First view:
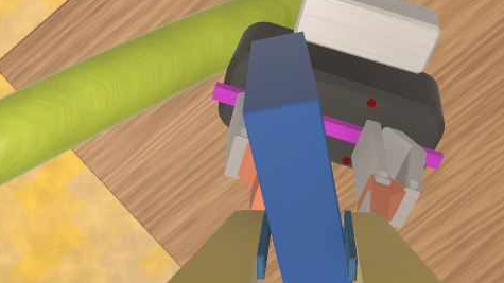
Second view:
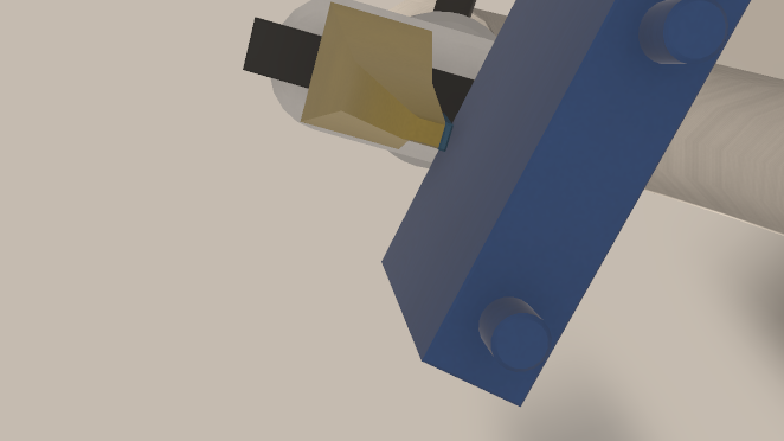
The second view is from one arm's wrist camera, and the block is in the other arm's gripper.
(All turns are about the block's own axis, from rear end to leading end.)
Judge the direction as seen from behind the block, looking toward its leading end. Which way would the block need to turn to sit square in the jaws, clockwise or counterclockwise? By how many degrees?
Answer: clockwise, 11°
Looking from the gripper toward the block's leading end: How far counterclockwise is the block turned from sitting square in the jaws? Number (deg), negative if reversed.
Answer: 11
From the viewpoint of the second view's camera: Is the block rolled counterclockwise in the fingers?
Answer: no
